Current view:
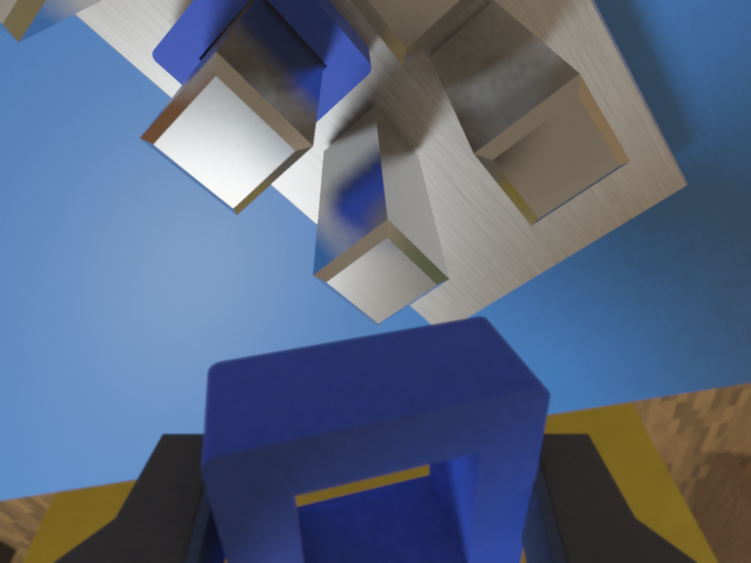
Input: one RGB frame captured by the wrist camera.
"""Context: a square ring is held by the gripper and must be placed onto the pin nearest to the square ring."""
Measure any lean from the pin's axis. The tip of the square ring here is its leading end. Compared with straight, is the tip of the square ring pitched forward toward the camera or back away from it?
The tip is pitched back away from the camera.
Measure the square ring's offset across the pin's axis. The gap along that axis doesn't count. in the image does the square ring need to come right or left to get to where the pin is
right
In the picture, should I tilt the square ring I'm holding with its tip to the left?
No
